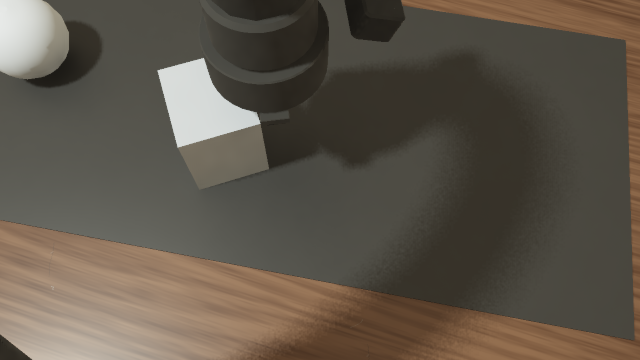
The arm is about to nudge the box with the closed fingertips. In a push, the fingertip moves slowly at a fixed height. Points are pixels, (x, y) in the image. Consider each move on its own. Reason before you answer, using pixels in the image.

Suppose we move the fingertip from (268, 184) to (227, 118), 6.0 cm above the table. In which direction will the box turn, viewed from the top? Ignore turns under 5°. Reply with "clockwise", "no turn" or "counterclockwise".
Center of mass: (216, 122)
Looking along the push, its line passes 0.7 cm right of the center of mass.
Pushing on the right turns it counterclockwise.
Answer: counterclockwise

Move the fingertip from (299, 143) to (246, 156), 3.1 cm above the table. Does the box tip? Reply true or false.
Center of mass: (216, 122)
The push is 3.1 cm up, and the edge of the base is 3.6 cm past the center of mass.
Tipping takes table friction over about 1.2, and most tables have less.
Answer: false

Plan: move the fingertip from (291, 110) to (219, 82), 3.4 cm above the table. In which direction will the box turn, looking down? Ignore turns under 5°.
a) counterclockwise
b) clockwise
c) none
Center of mass: (216, 122)
Looking along the push, its line passes 3.8 cm right of the center of mass.
Pushing on the right turns it counterclockwise.
Answer: a

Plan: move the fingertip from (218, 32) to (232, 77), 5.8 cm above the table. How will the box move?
Center of mass: (216, 122)
Looking along the push, its line passes 2.2 cm left of the center of mass.
Pushing on the left turns it clockwise.
Answer: It slides, and turns clockwise by about 20° (seen from above).
